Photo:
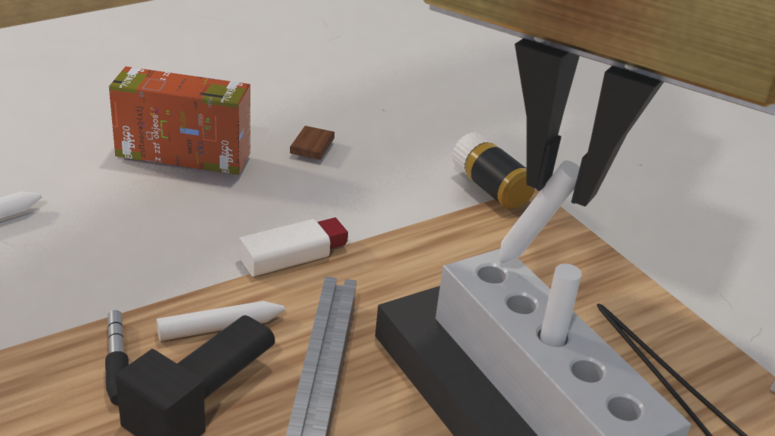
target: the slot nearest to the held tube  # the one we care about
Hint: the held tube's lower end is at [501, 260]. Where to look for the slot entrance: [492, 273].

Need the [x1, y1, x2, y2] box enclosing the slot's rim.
[477, 264, 506, 282]
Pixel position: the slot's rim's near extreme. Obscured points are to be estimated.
[490, 281]
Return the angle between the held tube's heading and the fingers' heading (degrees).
22 deg
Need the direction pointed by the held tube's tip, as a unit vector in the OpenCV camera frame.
[-0.40, 0.64, 0.66]
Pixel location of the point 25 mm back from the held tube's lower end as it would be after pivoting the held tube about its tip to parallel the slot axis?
[510, 213]
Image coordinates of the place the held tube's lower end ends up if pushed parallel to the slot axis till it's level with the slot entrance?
[500, 268]
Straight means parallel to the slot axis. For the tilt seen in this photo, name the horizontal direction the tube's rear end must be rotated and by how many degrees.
Left, 21°
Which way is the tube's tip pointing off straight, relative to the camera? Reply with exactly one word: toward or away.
away
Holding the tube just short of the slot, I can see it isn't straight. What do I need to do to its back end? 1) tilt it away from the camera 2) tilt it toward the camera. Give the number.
1
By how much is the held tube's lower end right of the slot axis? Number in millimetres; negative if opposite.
3.0
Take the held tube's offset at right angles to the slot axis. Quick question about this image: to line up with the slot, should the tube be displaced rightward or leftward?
It should be displaced leftward.
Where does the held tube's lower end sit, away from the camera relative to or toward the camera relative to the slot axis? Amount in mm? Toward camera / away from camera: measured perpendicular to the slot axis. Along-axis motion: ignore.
Away, 3.8 mm
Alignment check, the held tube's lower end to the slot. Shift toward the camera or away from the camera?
Toward
